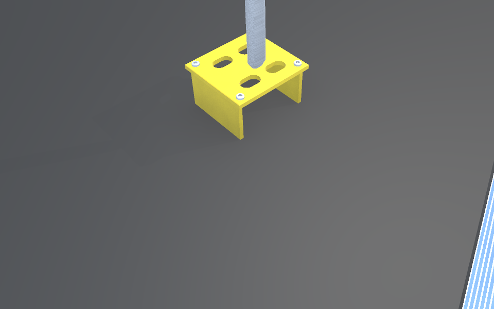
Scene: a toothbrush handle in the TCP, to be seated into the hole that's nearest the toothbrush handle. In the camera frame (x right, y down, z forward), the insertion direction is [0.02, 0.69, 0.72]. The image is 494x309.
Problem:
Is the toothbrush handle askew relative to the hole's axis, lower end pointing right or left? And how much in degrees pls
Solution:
Right, 0.3 degrees
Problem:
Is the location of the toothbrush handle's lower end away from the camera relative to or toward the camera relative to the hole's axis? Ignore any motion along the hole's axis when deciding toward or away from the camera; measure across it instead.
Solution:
Away
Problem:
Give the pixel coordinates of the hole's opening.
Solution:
(250, 81)
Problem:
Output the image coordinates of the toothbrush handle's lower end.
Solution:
(256, 65)
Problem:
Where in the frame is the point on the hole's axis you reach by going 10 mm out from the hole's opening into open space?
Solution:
(249, 69)
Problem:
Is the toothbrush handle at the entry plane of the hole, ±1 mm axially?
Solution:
No
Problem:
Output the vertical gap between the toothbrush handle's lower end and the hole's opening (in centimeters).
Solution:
1.1 cm
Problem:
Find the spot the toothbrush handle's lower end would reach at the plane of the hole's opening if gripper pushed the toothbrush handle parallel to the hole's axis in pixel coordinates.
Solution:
(257, 79)
